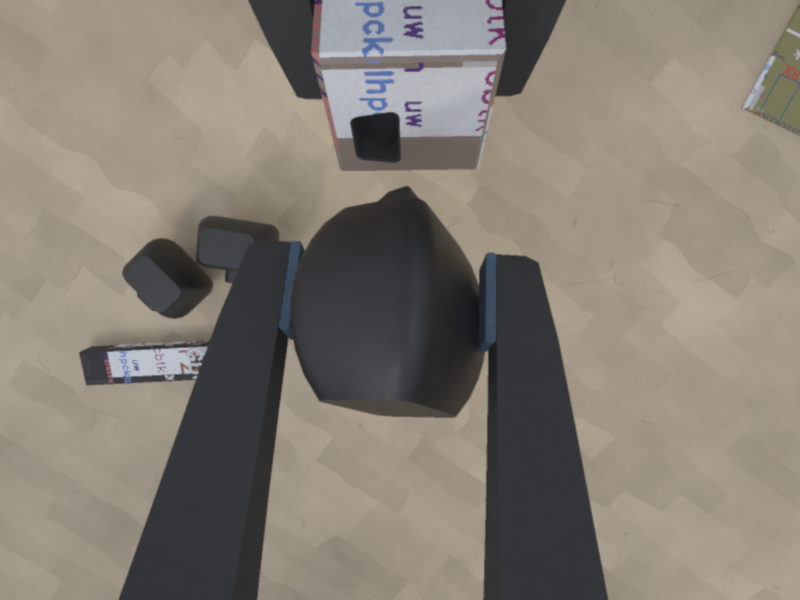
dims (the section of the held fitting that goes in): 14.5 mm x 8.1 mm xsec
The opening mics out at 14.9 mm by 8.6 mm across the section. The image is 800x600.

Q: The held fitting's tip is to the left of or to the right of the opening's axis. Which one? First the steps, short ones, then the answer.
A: Tip at (406, 199), opening at (376, 139)
Gap along the axis ≈ 16.3 mm
Pushed straight in, it lands at (405, 122)
Its miss has a component of 29.0 px to the right
Scale that way ≈ 5.2 px/mm
Offset = 29.0 / 5.2 = 5.6 mm
Answer: right
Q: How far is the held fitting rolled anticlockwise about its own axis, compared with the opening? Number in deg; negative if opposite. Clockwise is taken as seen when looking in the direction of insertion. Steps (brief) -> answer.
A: Across its tip, its midline runs from (394, 201) to (418, 197)
Matched to the opening, that would run from (393, 199) to (419, 200)
So it's rolled about 24° anticlockwise
Answer: 24
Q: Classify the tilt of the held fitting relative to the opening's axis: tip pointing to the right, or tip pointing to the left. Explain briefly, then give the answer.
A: Tip at (406, 199)
30 mm back along its center line: (395, 367)
If it were straight, that would be at (407, 367)
The difference has a component of 12.5 px to the left
At about 6.35 px/mm, that's 12.5 / 6.35 = 2.0 mm
Its rear end leans asin(2.0 / 30) = 4° that way, so its tip points to the right
Answer: right
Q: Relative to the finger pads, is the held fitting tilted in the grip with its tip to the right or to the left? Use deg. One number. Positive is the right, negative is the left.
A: 0
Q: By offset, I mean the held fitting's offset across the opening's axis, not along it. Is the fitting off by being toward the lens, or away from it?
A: Toward the lens, 5.1 mm.
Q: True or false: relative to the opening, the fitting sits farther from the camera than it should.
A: False
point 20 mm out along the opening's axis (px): (375, 231)
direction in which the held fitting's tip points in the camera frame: [0.06, -0.95, 0.31]
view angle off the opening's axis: 53°
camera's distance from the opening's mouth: 10.0 cm
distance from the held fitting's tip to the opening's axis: 7.5 mm
